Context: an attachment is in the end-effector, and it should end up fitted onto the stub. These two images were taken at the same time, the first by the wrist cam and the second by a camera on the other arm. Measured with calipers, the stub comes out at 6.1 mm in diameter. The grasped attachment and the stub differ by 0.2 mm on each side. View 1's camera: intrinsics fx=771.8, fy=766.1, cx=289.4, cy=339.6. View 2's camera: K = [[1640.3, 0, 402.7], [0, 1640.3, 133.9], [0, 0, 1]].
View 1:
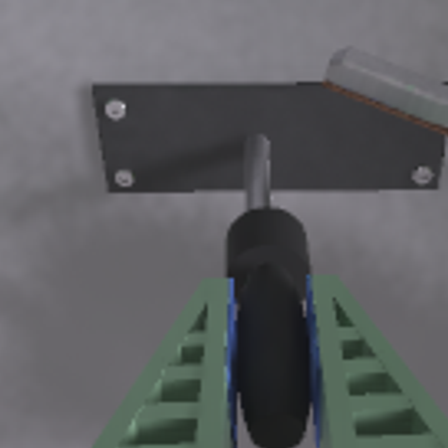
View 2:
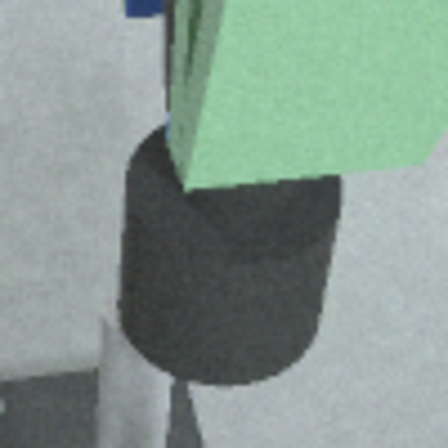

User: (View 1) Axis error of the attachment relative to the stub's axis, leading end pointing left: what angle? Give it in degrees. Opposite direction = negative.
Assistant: 1

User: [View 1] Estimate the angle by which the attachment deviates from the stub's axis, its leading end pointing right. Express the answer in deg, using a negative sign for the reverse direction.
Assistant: -1

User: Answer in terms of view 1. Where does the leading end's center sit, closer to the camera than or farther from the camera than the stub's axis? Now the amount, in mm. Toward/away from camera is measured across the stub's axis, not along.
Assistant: 6.1 mm closer
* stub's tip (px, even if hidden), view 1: (259, 264)
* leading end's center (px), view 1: (266, 241)
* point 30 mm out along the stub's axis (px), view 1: (261, 358)
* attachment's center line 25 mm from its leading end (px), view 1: (270, 315)
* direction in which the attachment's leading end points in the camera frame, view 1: [-0.05, -0.63, 0.77]
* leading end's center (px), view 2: (219, 308)
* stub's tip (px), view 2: (140, 308)
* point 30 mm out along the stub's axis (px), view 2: (161, 19)
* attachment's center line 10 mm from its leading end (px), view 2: (230, 223)
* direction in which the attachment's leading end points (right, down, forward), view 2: [-0.16, 0.73, 0.67]
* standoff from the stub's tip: 0.6 mm
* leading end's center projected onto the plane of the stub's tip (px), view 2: (218, 313)
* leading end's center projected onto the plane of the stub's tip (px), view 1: (266, 239)

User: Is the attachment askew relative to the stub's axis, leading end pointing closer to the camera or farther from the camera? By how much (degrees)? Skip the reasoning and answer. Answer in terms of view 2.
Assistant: 1° farther
